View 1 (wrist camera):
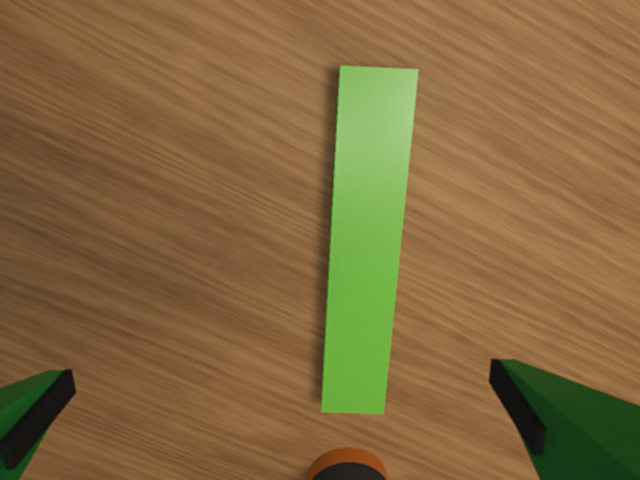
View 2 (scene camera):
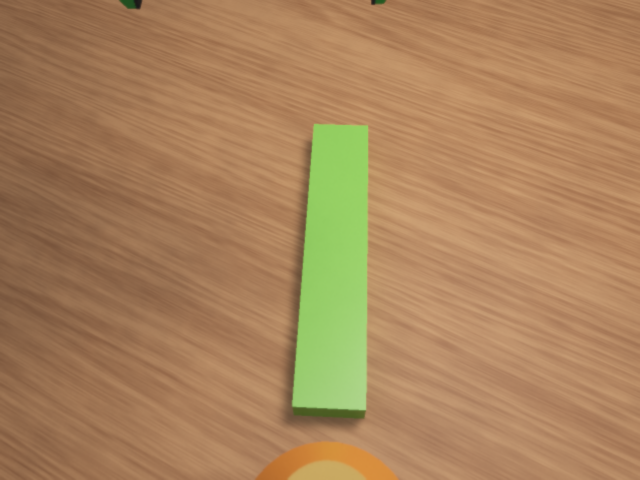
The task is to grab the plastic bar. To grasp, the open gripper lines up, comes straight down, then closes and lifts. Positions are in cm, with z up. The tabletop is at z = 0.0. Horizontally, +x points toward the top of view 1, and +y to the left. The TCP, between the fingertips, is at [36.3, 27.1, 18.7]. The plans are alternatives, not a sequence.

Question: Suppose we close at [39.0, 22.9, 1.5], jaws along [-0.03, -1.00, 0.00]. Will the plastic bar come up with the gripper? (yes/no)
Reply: yes

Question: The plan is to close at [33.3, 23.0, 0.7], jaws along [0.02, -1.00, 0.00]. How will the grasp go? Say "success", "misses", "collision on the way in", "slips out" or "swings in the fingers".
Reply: success

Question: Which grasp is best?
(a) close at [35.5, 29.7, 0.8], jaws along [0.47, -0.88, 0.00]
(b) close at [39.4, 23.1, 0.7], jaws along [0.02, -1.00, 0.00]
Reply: (b)

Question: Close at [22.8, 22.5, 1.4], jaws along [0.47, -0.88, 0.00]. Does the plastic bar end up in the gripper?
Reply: No

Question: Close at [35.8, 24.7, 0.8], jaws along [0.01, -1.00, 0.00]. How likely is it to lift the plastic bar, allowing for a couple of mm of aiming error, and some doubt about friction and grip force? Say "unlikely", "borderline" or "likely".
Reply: likely

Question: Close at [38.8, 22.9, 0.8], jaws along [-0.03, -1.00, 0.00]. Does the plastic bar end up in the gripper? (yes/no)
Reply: yes

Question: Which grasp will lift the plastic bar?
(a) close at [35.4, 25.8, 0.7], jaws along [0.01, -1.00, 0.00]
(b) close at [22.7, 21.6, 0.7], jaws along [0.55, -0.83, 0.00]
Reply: (a)

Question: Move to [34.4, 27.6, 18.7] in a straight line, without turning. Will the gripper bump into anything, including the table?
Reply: No.
